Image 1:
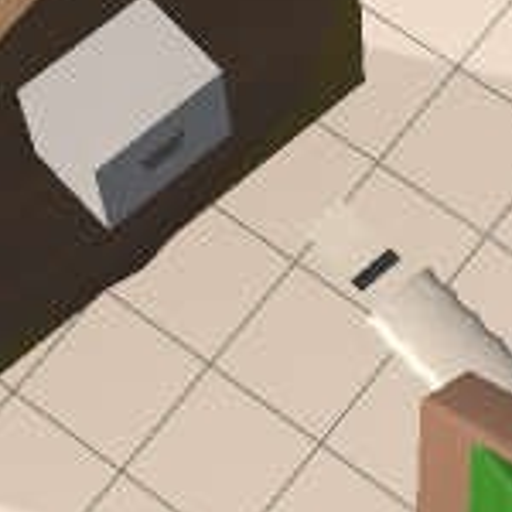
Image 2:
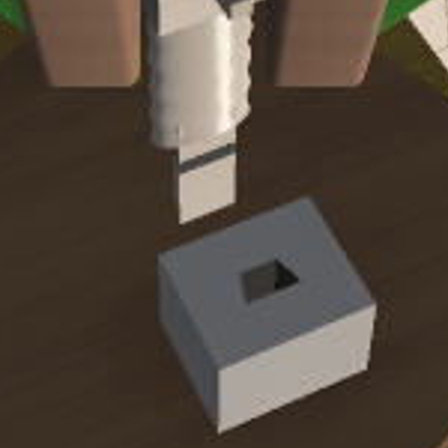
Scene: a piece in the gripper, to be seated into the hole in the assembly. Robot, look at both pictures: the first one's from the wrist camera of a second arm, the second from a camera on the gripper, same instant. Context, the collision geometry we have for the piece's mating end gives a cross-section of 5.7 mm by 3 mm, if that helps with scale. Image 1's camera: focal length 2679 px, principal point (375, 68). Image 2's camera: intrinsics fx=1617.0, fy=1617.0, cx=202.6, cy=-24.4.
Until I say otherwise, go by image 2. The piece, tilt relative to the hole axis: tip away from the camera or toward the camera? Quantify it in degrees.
0°
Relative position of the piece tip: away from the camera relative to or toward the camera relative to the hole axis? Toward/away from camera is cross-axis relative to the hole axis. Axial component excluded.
Toward
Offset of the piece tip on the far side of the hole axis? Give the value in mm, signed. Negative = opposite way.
-3.0
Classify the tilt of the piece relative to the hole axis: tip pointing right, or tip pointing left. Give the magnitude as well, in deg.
0°
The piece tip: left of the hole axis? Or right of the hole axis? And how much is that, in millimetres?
6.7 mm left
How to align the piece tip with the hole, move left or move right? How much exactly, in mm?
6.7 mm right
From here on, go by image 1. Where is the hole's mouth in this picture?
(164, 151)
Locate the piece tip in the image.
(321, 220)
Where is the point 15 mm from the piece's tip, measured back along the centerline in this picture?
(415, 315)
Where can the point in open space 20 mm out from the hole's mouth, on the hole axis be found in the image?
(284, 275)
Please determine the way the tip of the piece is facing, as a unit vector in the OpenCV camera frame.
[-0.67, -0.65, 0.36]
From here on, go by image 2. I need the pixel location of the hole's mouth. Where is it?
(265, 279)
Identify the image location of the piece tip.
(200, 202)
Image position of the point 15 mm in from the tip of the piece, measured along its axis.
(200, 103)
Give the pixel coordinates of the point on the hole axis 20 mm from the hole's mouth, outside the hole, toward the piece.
(271, 164)
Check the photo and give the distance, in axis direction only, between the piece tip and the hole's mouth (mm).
17.7
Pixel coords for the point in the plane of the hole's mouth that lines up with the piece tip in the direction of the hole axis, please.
(200, 302)
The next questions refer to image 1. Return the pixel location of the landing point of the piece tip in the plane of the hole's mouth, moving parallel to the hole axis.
(215, 113)
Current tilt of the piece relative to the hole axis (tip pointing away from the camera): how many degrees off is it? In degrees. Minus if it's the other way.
0
